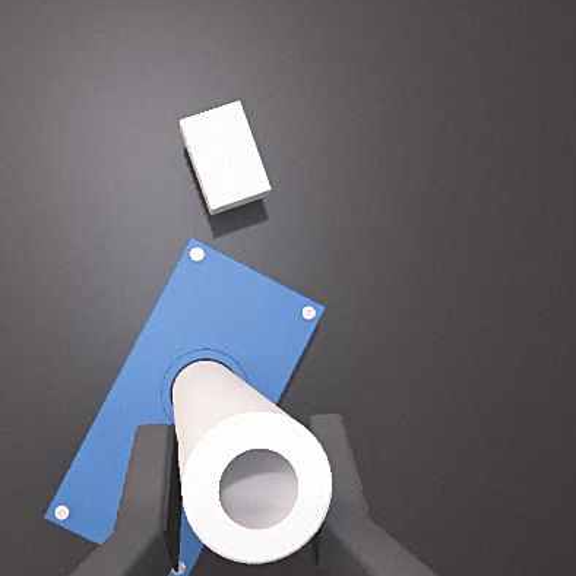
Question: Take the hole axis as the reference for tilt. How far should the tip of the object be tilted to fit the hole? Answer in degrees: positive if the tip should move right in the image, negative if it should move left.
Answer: +3°
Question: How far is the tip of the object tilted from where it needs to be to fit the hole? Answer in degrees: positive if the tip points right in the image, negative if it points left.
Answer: -3°
